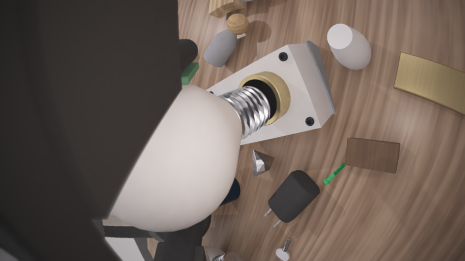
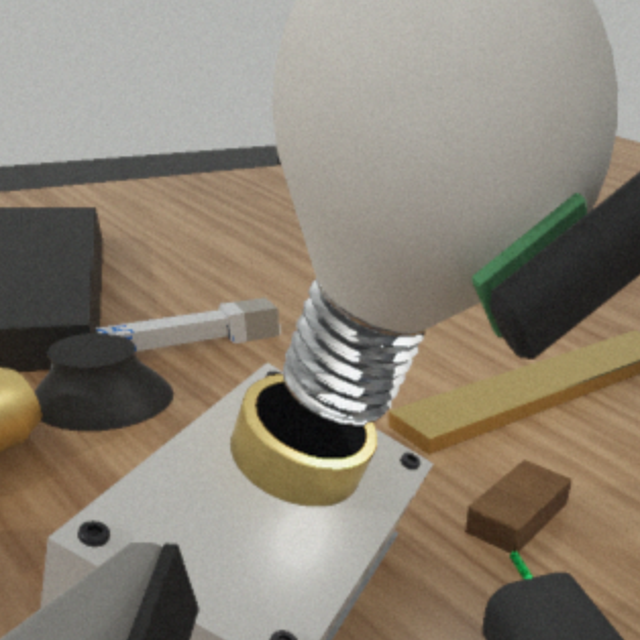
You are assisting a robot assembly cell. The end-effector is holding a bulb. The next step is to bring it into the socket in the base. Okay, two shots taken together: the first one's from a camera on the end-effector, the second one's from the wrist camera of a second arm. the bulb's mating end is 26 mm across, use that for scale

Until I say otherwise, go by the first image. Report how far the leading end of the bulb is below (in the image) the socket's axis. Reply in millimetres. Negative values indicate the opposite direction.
1.9

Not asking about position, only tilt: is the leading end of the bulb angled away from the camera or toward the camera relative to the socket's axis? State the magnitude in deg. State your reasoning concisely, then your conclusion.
Leading end at (252, 107)
50 mm back along its center line: (181, 143)
If it were straight, that would be at (181, 143)
The difference has a component of 0.0 px toward the camera
At about 1.12 px/mm, that's 0.0 / 1.12 = 0.0 mm
Its tail end leans asin(0.0 / 50) = 0° that way
Answer: 0°

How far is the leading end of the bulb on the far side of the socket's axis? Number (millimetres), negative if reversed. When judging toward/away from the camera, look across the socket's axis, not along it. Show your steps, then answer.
The first image: leading end at (252, 107), socket at (257, 101)
The second image: leading end at (335, 389), socket at (313, 419)
Let g be the gap along the axis, d the offset away from the first image's camera, and s the offset downward in the first image
s ≈ 1.9 mm
In the first image it looks 4.2 mm out along the axis: 0.62 g + 0.78 d - 0.01 s = 4.2
In the second image it looks 8.3 mm out along the axis: 0.8 g - 0.59 d - 0.1 s = 8.3
Solving: g = 9.2 mm, d = -1.9 mm
Answer: -1.9
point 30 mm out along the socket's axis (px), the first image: (223, 117)
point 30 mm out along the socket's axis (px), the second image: (356, 312)
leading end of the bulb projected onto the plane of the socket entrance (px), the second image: (323, 419)
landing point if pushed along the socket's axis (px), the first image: (260, 102)

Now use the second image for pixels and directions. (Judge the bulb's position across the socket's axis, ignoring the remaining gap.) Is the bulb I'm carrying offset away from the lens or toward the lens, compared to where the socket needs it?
It's offset away from the lens.

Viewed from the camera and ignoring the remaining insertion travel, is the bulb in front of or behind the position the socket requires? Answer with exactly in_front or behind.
behind

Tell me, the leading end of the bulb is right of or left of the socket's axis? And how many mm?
right, 2.1 mm
